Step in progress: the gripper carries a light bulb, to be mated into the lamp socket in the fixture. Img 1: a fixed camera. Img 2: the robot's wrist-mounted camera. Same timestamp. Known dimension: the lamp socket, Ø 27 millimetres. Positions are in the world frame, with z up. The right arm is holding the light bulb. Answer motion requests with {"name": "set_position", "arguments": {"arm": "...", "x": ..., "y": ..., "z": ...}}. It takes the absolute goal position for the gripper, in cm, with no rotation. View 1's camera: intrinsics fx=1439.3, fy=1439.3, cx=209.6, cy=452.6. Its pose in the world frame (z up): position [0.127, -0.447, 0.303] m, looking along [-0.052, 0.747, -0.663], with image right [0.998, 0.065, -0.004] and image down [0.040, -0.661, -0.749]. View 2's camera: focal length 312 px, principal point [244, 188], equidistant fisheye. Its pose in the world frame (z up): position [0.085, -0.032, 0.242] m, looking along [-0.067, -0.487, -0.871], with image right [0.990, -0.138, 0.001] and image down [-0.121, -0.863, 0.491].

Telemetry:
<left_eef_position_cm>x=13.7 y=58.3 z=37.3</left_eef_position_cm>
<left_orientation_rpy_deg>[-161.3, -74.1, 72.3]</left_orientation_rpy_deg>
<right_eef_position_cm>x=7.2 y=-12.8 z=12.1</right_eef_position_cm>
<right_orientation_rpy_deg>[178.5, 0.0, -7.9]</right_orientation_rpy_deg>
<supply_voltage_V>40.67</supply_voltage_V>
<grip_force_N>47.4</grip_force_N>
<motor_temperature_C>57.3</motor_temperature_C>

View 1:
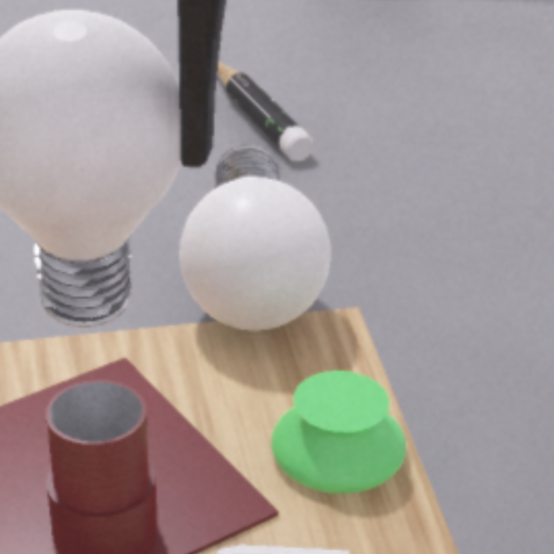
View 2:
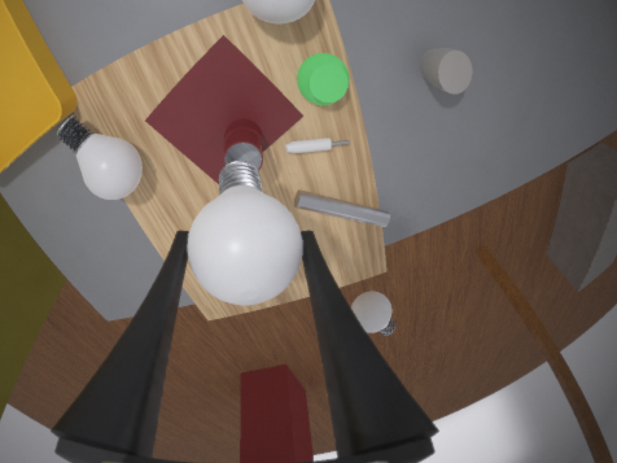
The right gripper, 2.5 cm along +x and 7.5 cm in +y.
{"name": "set_position", "arguments": {"arm": "right", "x": 9.7, "y": -5.3, "z": 12.1}}
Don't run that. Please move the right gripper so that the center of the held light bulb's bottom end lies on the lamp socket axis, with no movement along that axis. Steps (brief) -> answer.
Now at x=7.2 y=-12.8 z=12.1
Move by x=0.2 y=-0.5 z=0.0
x: 7.2 + 0.2 = 7.4
y: -12.8 - 0.5 = -13.3
z: 12.1 + 0.0 = 12.1
So: {"name": "set_position", "arguments": {"arm": "right", "x": 7.4, "y": -13.3, "z": 12.1}}
